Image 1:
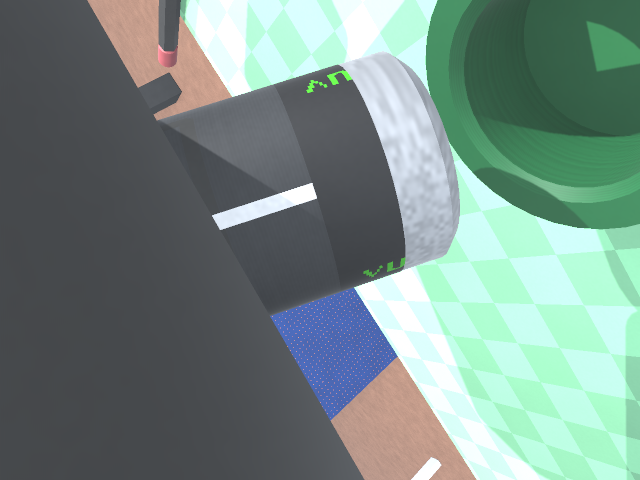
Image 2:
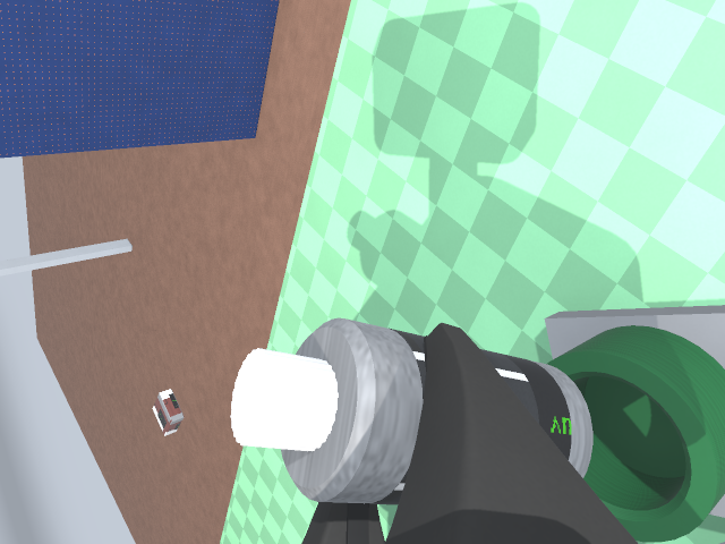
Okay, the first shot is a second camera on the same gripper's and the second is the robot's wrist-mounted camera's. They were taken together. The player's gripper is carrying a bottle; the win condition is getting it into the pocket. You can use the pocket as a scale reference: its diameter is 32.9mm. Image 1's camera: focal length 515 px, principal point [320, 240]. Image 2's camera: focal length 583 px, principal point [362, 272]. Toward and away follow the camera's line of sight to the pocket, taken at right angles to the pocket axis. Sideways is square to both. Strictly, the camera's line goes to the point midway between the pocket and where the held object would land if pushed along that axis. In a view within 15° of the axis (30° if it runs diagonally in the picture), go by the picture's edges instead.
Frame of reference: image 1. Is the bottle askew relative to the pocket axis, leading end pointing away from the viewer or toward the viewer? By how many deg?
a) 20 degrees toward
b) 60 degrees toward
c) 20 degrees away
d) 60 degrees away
a
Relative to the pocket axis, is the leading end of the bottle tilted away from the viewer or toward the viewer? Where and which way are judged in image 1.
Toward
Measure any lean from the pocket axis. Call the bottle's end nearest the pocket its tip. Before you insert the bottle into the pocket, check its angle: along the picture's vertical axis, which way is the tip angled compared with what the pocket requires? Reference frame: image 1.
Down
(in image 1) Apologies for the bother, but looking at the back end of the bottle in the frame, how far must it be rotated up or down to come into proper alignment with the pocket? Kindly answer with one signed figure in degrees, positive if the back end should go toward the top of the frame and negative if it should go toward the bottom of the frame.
-19°
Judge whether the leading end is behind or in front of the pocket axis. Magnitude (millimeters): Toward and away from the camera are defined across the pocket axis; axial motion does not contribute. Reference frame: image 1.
9.6 mm behind
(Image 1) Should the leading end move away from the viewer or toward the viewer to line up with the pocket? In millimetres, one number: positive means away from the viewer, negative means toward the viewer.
-9.6
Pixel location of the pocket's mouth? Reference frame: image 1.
[550, 96]
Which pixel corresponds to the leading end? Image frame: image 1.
[418, 154]
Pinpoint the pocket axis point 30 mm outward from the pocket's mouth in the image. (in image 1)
[415, 203]
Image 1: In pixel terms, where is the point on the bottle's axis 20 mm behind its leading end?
[290, 195]
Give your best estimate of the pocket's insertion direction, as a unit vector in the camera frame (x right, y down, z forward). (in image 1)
[0.73, -0.55, 0.41]
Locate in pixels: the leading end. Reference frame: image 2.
[537, 434]
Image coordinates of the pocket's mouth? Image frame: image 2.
[608, 446]
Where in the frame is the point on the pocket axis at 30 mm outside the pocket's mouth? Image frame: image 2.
[536, 505]
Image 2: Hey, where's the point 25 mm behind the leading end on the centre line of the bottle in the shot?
[452, 423]
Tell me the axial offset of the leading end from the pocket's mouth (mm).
17.6
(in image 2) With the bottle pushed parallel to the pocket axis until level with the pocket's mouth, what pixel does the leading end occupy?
[578, 406]
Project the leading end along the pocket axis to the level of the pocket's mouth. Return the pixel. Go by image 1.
[488, 102]
